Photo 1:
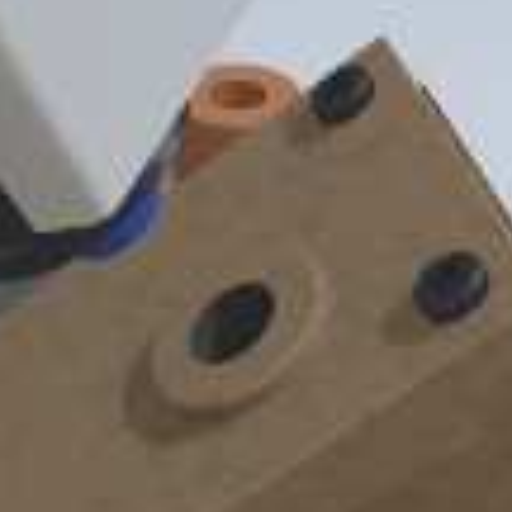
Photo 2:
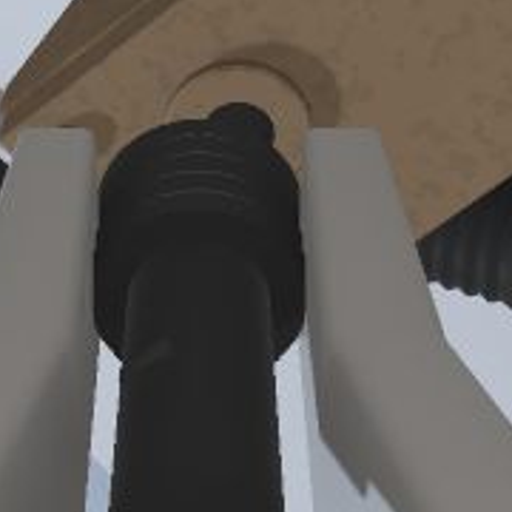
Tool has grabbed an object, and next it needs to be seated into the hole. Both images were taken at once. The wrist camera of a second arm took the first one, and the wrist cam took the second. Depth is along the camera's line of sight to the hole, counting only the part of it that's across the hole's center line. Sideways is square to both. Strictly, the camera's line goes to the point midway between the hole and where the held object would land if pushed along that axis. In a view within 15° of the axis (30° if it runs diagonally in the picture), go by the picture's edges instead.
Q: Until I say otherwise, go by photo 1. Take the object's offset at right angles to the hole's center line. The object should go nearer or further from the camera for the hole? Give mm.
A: Further, 6.1 mm.
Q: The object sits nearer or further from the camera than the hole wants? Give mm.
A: Nearer, 6.1 mm.
